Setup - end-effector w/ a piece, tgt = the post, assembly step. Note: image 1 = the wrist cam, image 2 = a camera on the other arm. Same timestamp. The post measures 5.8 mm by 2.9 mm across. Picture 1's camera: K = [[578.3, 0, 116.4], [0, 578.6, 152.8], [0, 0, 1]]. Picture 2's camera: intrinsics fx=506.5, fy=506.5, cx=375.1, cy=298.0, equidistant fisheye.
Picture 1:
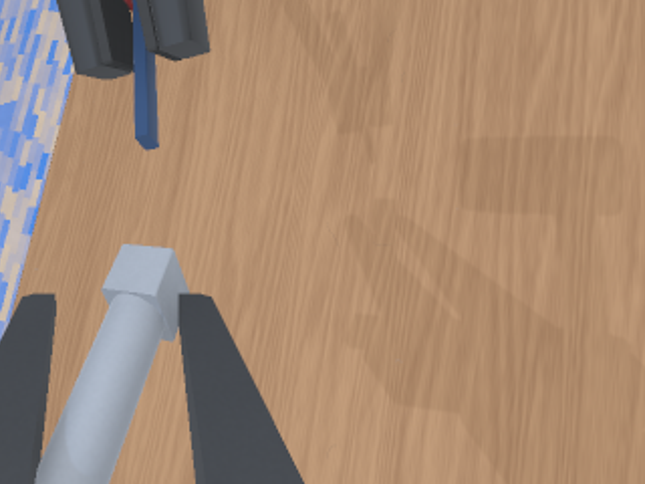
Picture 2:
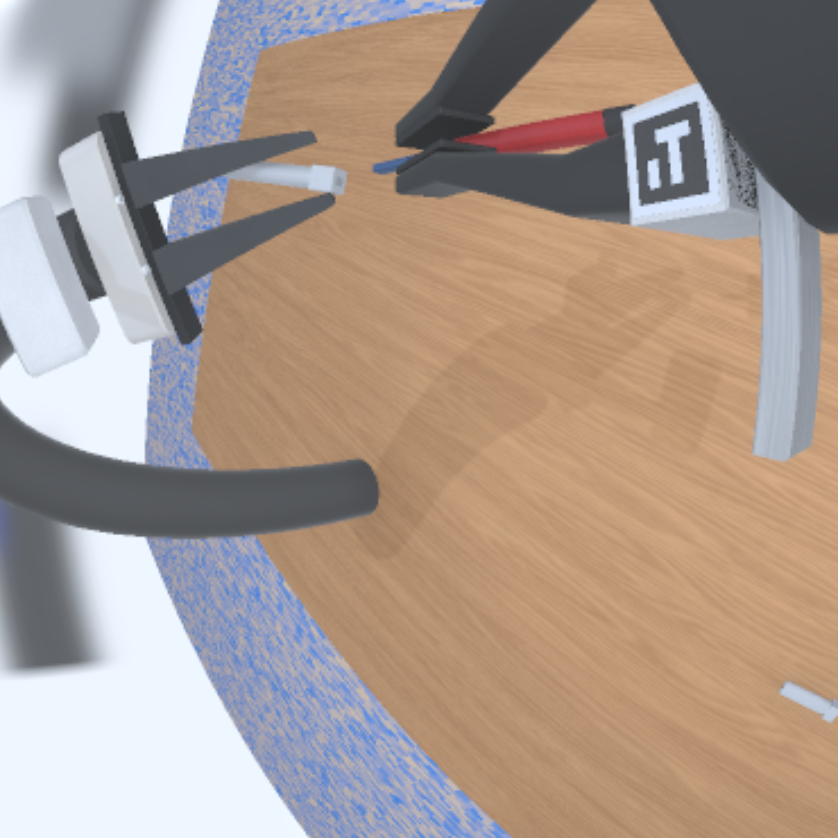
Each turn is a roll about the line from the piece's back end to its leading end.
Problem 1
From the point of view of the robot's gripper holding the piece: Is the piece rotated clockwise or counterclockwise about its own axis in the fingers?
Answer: Counterclockwise
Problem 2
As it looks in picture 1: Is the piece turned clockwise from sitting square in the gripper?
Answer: No
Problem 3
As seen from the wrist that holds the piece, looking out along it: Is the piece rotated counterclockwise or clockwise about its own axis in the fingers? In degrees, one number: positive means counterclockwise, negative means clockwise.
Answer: 19
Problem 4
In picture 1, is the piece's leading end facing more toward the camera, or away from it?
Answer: Away
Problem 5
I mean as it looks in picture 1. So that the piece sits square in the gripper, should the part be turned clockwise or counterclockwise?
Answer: Clockwise
